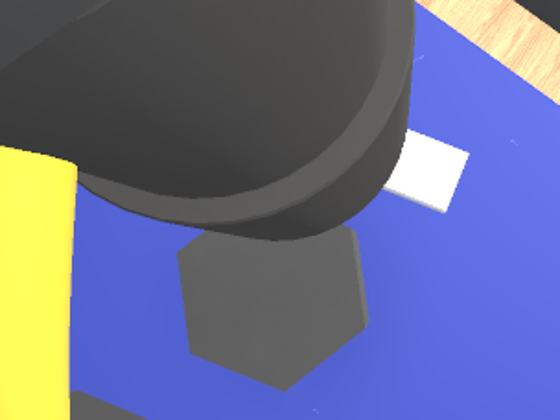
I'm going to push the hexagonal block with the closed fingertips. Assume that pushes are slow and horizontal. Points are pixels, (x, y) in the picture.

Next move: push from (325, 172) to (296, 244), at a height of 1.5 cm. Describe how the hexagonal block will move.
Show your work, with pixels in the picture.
In the picture, it goes mostly down.
The center of mass is at (279, 288).
The push's line passes through the center of mass.
Pushing down, through the center of mass, slides it with almost no turn.
Answer: It slides along with almost no turn.
